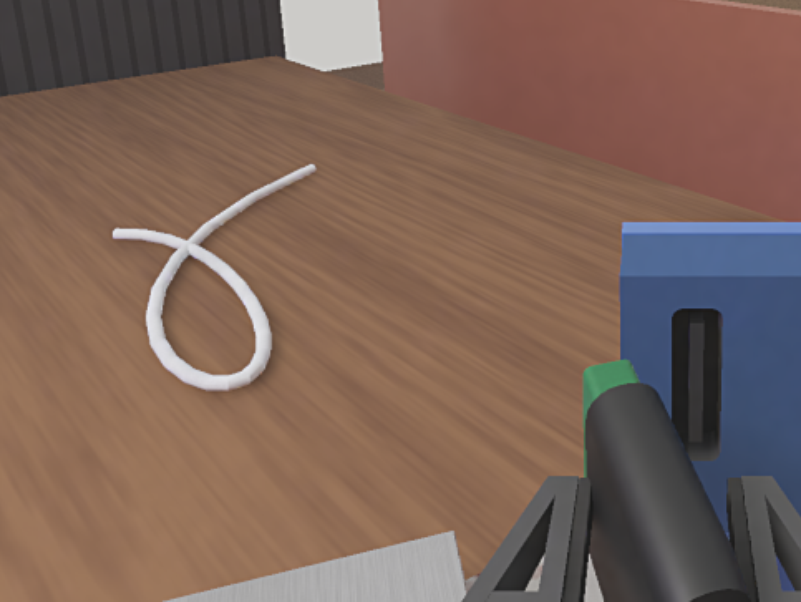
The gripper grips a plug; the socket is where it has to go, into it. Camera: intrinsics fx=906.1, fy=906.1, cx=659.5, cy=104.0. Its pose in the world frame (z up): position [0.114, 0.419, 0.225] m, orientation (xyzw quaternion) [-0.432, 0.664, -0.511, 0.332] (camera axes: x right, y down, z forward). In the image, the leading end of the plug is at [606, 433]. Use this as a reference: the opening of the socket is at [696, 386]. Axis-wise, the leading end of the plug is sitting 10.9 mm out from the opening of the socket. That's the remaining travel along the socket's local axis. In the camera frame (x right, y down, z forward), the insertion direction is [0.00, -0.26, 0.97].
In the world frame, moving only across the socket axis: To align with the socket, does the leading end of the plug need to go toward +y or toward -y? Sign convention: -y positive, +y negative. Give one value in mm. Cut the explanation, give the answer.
12.8
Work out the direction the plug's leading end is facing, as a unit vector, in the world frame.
[0.98, -0.09, 0.16]
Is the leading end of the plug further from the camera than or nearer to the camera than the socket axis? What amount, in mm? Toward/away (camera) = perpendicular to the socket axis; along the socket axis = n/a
further, 1.3 mm
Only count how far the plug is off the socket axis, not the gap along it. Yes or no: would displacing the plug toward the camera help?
Yes
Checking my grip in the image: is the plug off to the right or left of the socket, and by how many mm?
Left, 14.0 mm
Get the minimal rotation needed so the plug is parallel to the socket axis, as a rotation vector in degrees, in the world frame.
[4, 8, -19]
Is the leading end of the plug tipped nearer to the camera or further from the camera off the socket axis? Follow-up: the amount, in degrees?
nearer, 9°
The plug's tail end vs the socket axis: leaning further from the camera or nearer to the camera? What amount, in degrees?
further, 9°
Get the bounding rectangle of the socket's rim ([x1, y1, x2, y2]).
[671, 308, 722, 461]
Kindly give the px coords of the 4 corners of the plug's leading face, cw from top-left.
[582, 366], [631, 356], [629, 494], [583, 505]
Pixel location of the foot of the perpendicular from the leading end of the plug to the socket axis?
[699, 426]
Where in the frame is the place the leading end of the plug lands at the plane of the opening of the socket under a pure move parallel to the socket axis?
[610, 393]
